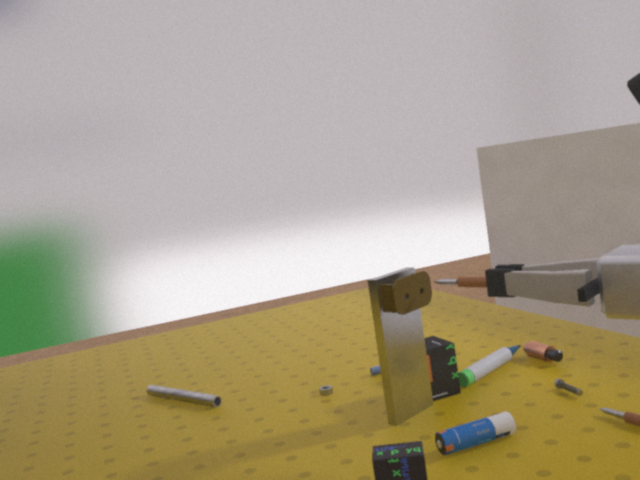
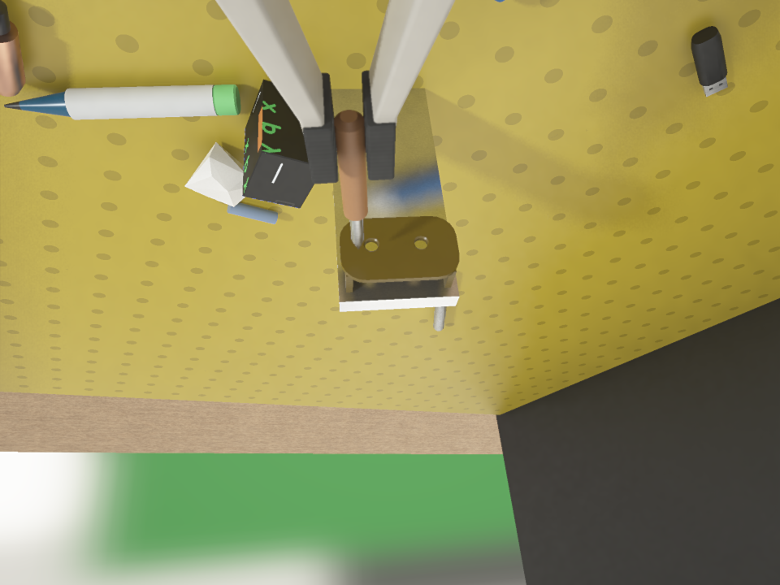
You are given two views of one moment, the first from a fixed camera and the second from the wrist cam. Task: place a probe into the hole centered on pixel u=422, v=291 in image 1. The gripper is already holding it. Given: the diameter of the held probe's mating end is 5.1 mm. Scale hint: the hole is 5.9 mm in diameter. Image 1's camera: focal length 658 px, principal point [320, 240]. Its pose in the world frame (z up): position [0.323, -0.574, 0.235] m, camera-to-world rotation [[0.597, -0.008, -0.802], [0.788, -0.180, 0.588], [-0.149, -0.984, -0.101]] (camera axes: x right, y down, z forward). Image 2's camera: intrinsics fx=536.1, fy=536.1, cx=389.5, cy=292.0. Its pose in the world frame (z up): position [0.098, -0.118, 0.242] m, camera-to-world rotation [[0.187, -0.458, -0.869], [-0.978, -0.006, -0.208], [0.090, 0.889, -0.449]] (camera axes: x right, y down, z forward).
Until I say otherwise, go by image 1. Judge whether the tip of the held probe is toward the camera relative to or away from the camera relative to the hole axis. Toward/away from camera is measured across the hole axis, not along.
away

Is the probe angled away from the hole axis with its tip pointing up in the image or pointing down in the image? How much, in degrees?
down, 1°

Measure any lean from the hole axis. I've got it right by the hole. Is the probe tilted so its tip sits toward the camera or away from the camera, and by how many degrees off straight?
Tip toward the camera, 3°
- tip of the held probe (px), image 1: [433, 281]
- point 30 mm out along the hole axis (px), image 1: [449, 292]
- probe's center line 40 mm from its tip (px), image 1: [472, 281]
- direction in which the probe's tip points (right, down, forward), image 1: [-0.73, 0.04, 0.69]
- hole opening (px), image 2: [371, 244]
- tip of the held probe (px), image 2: [358, 248]
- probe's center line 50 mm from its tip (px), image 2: [352, 170]
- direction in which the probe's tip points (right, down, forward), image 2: [-0.01, 0.45, 0.89]
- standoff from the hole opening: 9.3 mm
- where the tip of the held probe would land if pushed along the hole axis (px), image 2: [358, 259]
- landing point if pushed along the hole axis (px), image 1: [425, 281]

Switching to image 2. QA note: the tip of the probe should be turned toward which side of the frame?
Left

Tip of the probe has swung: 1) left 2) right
2
